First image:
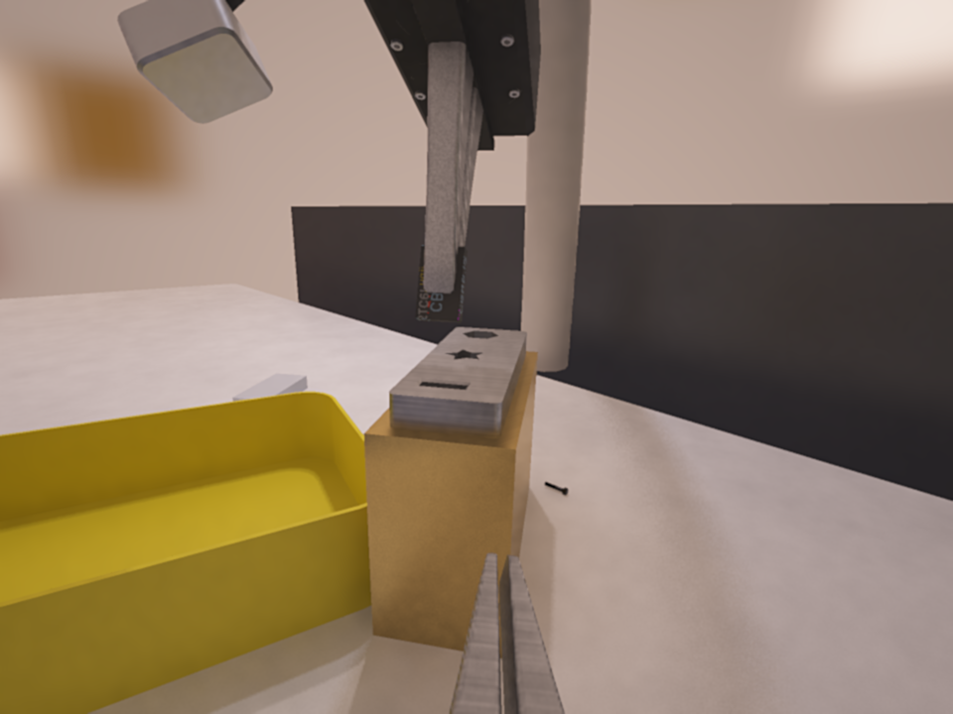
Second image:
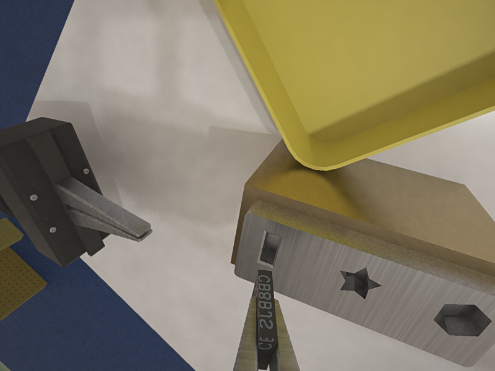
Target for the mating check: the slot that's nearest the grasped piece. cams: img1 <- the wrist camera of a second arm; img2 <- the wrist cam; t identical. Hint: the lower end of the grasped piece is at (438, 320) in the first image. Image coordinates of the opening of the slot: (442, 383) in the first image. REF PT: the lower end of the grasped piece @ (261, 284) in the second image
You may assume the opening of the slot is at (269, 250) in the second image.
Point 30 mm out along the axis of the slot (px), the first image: (443, 315)
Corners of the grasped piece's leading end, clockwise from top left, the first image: (415, 318), (458, 321), (461, 322), (419, 320)
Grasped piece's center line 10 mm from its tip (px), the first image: (440, 297)
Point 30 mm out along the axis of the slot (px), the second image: (251, 291)
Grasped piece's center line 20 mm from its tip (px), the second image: (262, 325)
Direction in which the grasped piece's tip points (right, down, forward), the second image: [0.01, -0.47, 0.88]
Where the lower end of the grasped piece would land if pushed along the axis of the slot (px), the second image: (275, 248)
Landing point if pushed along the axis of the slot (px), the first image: (438, 381)
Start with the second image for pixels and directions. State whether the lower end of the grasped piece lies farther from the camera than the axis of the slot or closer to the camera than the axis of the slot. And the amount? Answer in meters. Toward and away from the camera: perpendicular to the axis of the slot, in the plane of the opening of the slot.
0.0031 m closer
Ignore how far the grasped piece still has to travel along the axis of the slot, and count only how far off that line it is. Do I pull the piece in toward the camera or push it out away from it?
Push it out away from the camera, 3.1 mm.
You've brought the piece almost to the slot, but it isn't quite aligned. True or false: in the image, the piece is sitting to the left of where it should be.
False
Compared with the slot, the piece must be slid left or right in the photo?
Left
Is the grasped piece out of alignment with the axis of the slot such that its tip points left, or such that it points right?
Left
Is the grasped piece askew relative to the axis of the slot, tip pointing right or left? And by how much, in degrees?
19° left
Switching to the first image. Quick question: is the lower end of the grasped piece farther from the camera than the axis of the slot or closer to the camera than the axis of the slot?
Farther
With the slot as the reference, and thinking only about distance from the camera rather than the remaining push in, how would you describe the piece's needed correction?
Closer to the camera
